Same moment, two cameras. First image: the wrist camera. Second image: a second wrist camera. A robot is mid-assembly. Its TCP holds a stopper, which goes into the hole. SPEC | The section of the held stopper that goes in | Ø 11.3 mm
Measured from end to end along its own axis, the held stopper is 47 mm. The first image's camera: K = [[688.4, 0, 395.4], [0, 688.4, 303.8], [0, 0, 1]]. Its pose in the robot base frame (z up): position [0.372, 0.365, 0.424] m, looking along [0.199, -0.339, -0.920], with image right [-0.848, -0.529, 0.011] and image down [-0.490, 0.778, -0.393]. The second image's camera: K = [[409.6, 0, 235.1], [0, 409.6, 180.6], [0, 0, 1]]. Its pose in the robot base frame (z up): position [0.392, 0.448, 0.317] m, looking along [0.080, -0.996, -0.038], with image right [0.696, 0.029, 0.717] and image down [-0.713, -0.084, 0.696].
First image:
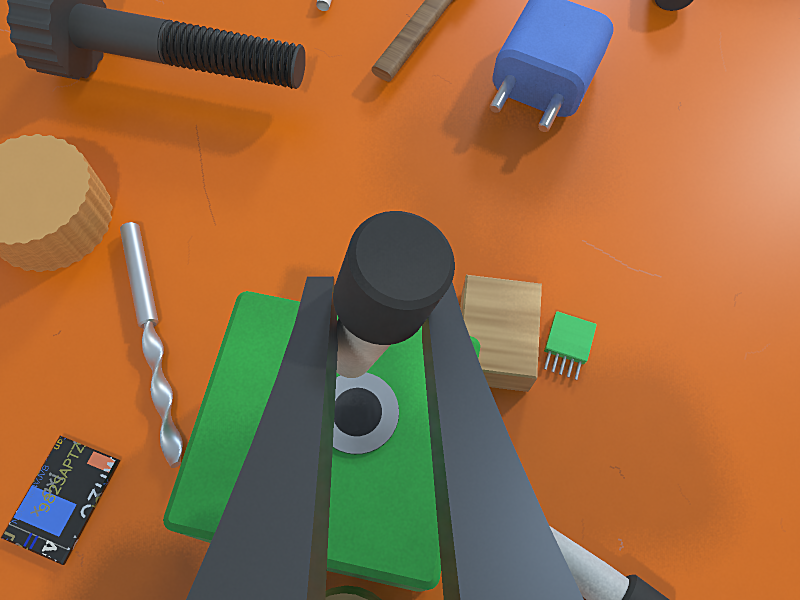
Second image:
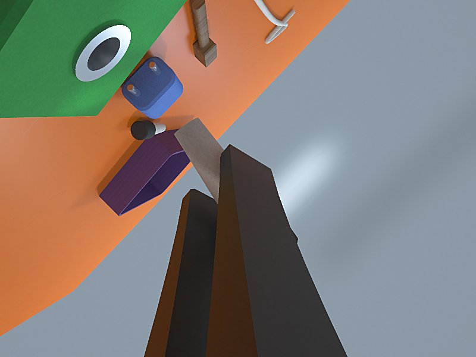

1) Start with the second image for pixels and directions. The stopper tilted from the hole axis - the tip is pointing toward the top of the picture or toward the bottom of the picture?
up
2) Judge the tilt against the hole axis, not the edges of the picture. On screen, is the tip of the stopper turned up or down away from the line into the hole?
up
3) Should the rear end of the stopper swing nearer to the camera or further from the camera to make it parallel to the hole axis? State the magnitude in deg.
nearer, 6 degrees
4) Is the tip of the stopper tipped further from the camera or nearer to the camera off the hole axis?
nearer
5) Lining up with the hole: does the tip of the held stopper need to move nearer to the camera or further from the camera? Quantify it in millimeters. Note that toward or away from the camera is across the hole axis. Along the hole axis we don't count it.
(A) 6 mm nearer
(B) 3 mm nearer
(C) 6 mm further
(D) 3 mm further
B
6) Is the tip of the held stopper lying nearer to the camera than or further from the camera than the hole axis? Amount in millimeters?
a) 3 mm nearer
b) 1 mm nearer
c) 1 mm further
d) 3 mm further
d
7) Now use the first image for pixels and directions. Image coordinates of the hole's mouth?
(357, 411)
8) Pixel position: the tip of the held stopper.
(350, 357)
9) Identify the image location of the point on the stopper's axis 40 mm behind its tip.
(393, 275)
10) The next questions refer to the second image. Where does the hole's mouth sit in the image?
(104, 54)
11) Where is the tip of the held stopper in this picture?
(186, 126)
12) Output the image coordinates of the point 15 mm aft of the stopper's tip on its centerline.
(216, 168)
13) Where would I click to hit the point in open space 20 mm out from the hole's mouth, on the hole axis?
(153, 102)
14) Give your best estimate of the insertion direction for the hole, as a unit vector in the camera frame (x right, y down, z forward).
[-0.72, -0.70, 0.04]
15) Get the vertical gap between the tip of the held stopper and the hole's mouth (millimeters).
31 mm
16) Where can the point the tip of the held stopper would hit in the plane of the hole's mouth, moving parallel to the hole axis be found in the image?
(111, 53)
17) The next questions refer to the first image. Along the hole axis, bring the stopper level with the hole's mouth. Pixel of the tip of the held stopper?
(356, 398)
